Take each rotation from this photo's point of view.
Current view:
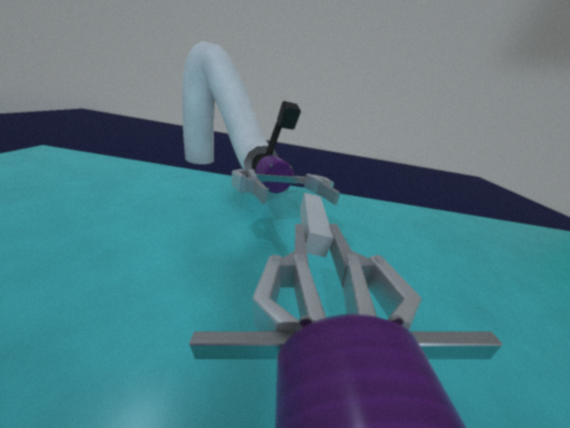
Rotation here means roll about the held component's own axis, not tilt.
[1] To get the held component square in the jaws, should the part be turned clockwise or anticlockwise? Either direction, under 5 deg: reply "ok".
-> Anticlockwise

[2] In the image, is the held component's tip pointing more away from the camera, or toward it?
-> Away
